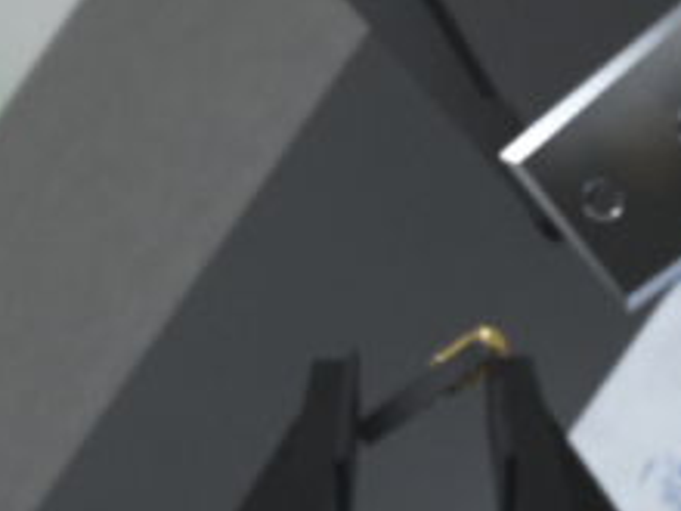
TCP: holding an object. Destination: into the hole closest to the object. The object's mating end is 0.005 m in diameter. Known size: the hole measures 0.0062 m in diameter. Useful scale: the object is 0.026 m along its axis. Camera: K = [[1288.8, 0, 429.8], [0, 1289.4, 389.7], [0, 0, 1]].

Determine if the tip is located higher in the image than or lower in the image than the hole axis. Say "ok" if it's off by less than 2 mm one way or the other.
lower

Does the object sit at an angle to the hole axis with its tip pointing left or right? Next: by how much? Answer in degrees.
right, 10.5°

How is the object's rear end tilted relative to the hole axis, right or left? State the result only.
left
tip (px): (489, 346)
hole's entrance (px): (602, 199)
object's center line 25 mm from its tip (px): (389, 415)
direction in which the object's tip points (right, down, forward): [0.47, -0.33, 0.82]
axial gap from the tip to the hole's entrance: 65.5 mm
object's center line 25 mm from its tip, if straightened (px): (428, 420)
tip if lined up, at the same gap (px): (505, 316)
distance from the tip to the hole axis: 4.5 mm
